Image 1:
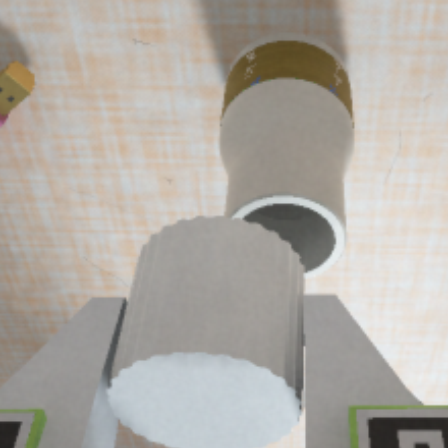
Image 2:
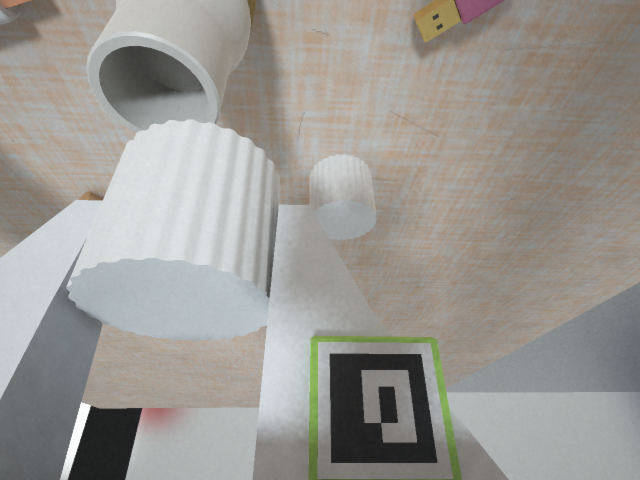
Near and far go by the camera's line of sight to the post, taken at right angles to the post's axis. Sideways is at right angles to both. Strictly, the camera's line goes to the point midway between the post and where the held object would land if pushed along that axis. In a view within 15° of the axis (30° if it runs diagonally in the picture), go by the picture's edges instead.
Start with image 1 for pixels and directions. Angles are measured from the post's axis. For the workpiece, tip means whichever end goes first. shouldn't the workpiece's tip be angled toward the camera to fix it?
no
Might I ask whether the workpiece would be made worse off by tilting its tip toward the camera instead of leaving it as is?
Yes
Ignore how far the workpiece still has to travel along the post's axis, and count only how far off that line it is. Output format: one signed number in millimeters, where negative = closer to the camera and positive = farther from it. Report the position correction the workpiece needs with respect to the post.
7.1
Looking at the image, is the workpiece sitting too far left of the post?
Yes
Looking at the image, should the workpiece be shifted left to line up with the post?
No
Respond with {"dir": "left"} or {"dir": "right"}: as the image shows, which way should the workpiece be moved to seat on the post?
{"dir": "right"}
